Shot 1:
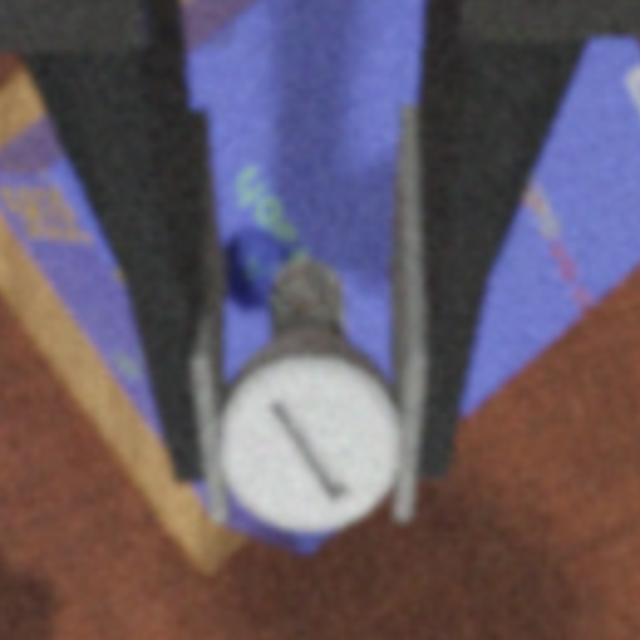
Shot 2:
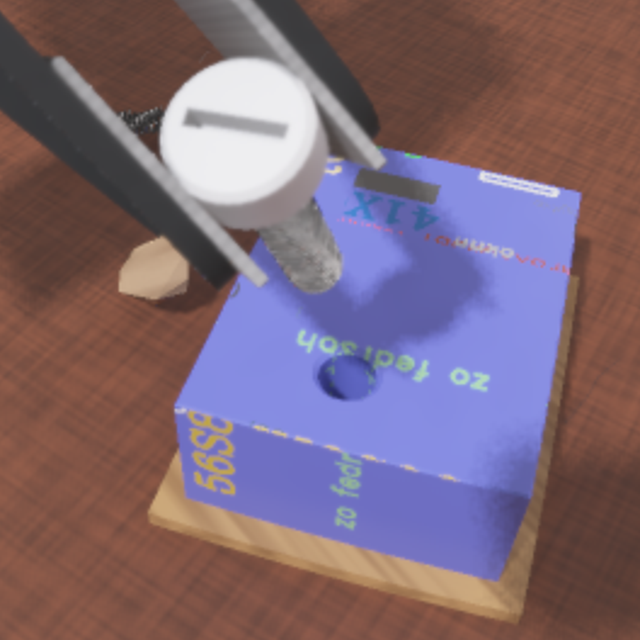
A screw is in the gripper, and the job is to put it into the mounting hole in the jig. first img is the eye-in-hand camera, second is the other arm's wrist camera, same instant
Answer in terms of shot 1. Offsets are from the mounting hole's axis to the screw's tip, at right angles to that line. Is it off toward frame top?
No

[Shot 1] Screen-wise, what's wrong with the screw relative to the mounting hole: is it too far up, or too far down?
It's too far down on the screen.

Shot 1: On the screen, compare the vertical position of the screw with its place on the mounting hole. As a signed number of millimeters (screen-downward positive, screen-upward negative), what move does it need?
-2.1 mm

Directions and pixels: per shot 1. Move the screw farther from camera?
Yes

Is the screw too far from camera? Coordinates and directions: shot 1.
No

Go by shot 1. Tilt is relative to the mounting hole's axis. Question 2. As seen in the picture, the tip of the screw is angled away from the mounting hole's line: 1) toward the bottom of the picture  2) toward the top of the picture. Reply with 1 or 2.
2

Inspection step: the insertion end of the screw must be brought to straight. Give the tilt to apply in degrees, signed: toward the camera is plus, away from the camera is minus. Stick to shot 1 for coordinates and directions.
25°
